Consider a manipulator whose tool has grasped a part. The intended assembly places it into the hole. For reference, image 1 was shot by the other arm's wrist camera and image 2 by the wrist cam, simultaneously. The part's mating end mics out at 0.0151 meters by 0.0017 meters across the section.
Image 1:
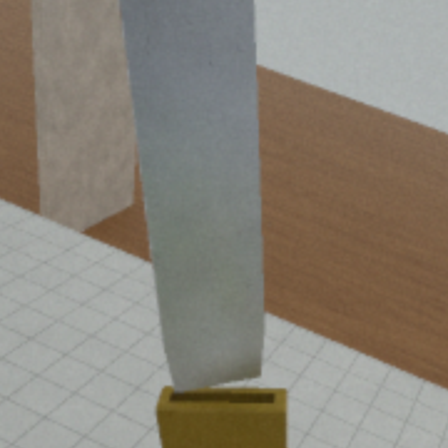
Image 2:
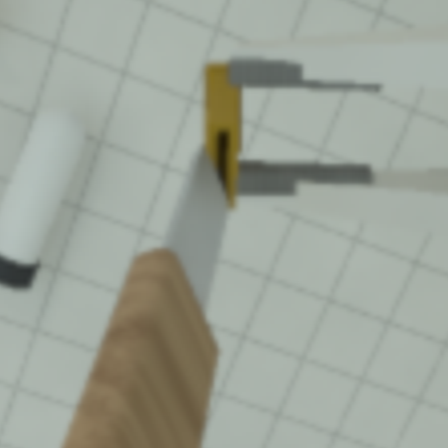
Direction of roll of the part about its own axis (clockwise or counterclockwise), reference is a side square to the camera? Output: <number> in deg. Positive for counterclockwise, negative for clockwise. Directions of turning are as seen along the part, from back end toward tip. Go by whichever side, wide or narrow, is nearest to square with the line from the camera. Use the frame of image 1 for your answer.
13.0
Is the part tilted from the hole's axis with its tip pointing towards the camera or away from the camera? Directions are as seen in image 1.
Towards
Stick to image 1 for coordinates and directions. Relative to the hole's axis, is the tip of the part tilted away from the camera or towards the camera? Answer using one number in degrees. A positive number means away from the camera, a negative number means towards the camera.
-5.1
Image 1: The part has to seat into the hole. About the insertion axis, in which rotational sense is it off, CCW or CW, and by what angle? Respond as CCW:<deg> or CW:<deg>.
CCW:22.5
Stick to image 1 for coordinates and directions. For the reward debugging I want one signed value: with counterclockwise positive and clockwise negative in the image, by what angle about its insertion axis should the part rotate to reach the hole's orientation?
-22.5°
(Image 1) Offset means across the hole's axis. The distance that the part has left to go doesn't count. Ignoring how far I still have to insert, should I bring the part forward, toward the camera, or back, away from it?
I should bring it forward.
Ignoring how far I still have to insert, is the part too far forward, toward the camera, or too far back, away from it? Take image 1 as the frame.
It's too far back.
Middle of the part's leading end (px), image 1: (218, 383)
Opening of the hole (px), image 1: (222, 397)
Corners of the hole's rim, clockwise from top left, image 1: (171, 391), (275, 393), (274, 403), (168, 401)
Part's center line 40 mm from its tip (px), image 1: (194, 90)
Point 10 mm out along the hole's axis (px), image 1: (217, 340)
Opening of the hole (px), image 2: (222, 167)
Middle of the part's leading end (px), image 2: (214, 173)
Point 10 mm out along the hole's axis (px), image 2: (222, 185)
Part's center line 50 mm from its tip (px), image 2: (184, 279)
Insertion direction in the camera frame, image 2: [0.02, -0.57, 0.82]
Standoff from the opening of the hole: 1.3 mm
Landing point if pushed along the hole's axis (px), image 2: (214, 170)
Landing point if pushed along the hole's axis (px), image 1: (218, 390)
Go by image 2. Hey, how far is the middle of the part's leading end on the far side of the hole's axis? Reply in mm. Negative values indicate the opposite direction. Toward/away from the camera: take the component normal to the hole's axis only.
0.8
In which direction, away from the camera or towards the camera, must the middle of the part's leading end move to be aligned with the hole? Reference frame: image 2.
Towards
